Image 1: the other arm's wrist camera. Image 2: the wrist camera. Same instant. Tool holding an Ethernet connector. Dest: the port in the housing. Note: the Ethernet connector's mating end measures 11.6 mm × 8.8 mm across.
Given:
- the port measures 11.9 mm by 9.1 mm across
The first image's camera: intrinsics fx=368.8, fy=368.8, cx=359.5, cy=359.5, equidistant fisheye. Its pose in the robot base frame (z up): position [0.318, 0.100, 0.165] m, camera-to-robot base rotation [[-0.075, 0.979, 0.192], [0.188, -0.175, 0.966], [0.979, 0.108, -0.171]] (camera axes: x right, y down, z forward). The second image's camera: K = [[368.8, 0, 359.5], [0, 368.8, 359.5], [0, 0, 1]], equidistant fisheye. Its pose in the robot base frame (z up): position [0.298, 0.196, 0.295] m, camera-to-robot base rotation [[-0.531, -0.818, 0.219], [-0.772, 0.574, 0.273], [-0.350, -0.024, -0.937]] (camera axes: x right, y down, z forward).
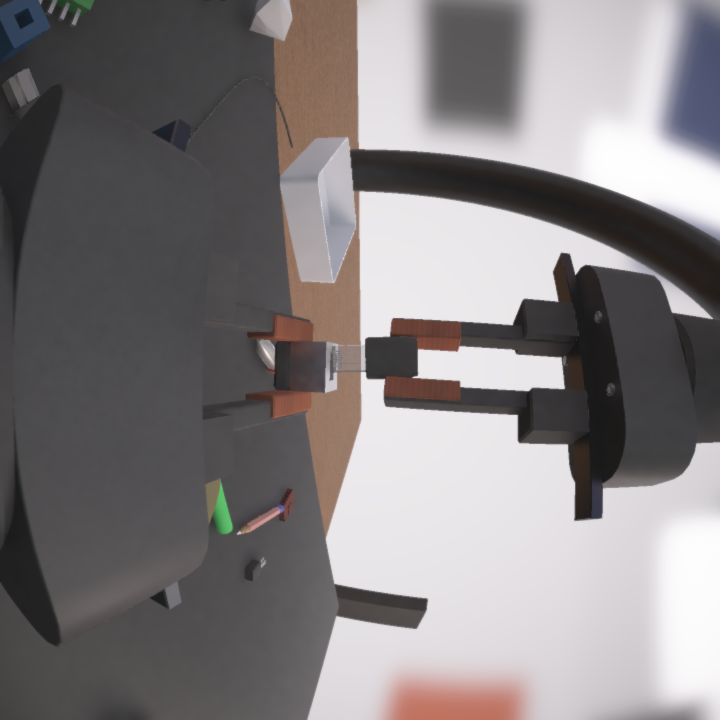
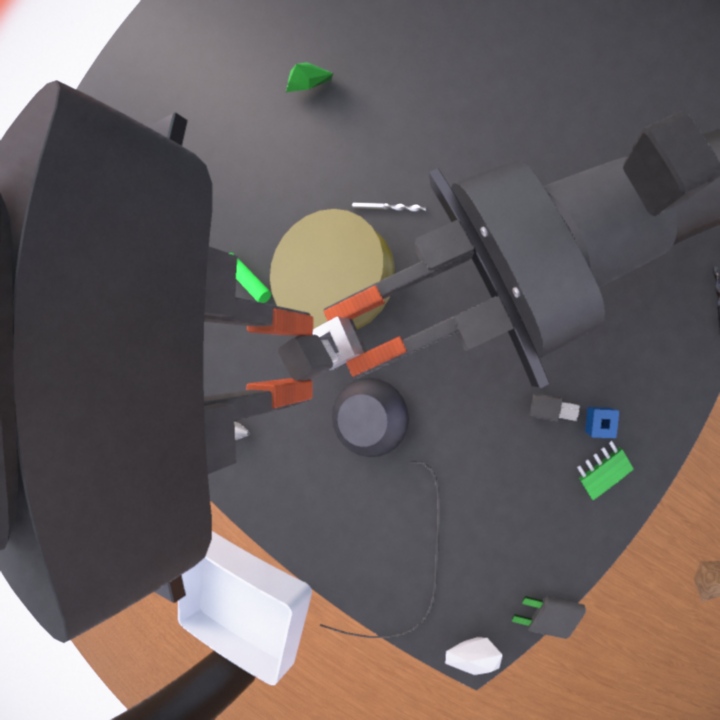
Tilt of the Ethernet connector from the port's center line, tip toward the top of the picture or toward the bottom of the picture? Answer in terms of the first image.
Down
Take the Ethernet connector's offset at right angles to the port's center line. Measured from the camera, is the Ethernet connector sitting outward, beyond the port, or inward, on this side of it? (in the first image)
Outward
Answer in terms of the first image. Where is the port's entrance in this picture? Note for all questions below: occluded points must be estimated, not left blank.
(331, 367)
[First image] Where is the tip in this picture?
(334, 358)
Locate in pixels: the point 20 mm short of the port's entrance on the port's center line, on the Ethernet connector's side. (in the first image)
(376, 368)
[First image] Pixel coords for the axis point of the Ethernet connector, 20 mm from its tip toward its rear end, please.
(378, 357)
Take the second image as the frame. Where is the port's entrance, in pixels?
(328, 344)
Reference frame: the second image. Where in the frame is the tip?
(328, 352)
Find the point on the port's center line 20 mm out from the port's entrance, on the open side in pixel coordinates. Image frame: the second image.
(311, 344)
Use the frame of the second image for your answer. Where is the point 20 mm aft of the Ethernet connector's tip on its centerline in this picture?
(311, 356)
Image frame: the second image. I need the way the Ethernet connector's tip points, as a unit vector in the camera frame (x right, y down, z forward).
[0.30, -0.10, 0.95]
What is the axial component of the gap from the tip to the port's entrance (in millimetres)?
0.4
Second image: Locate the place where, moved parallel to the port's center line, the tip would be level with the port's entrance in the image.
(328, 352)
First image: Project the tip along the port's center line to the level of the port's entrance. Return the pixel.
(333, 358)
